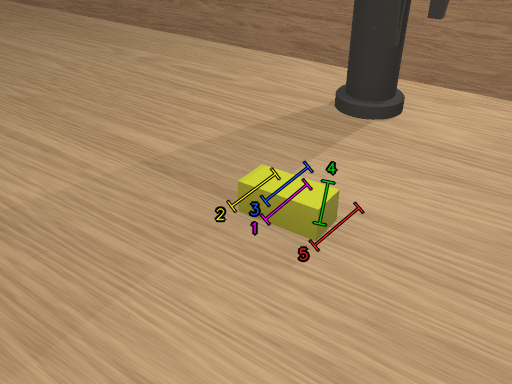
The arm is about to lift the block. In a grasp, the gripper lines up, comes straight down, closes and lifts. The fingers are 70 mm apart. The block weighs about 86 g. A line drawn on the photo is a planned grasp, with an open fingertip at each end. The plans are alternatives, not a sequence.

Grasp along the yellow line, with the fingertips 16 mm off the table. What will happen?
It's held firmly, and lifts cleanly.

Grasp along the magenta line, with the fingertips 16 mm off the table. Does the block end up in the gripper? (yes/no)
yes

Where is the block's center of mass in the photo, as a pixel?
(287, 200)
